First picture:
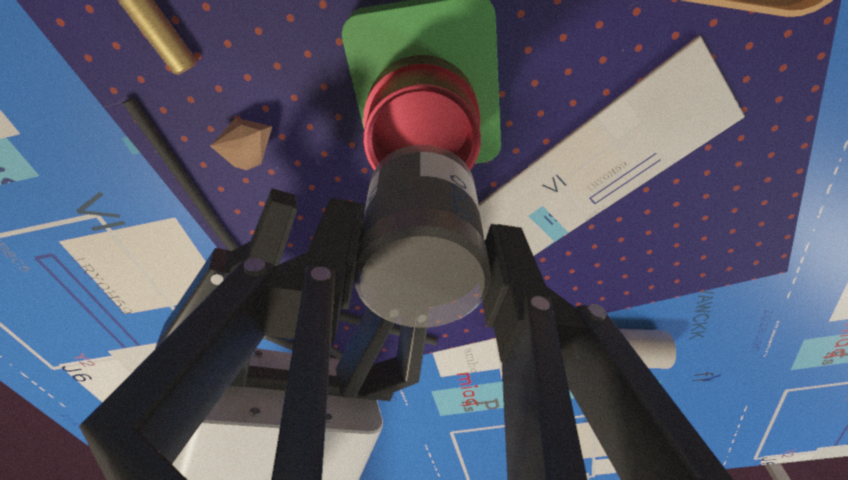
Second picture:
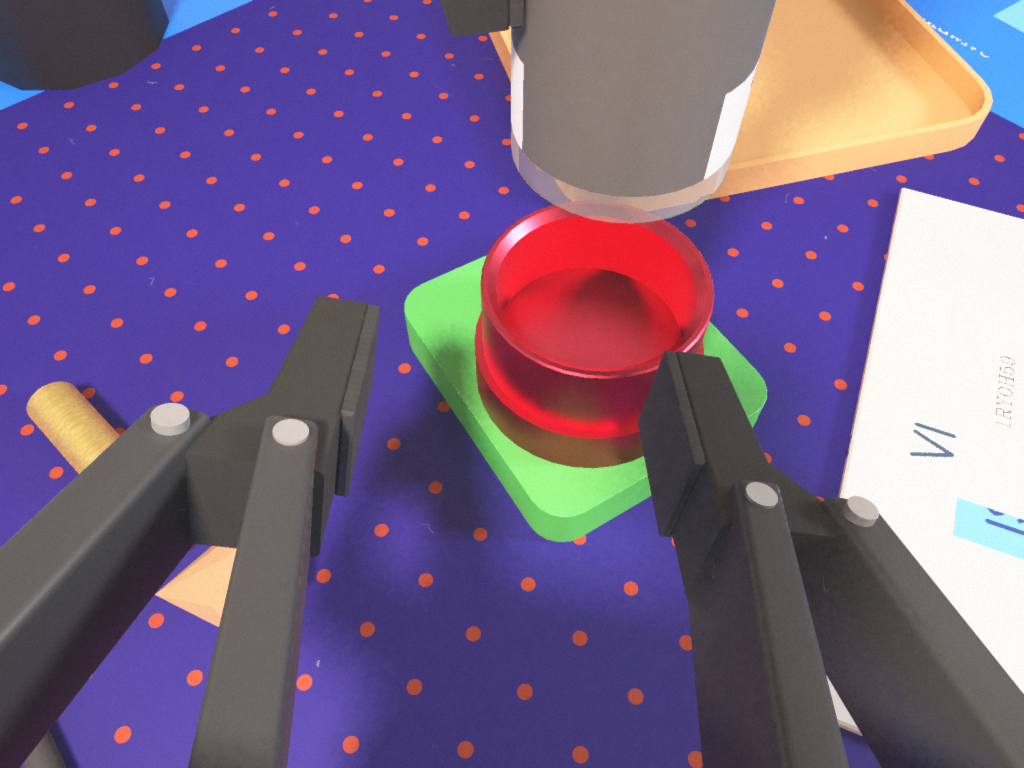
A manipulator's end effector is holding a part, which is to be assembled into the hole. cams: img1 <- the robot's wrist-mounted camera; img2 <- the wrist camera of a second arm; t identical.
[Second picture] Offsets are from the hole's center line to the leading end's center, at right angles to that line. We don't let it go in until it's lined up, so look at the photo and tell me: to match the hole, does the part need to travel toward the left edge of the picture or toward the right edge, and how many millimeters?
Toward the left edge, 0.6 mm
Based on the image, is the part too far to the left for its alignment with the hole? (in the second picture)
No
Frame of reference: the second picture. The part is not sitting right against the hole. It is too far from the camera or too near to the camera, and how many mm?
Too near to the camera, by 1.3 mm.
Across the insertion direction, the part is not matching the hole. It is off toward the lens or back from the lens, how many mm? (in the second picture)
Toward the lens, 1.3 mm.
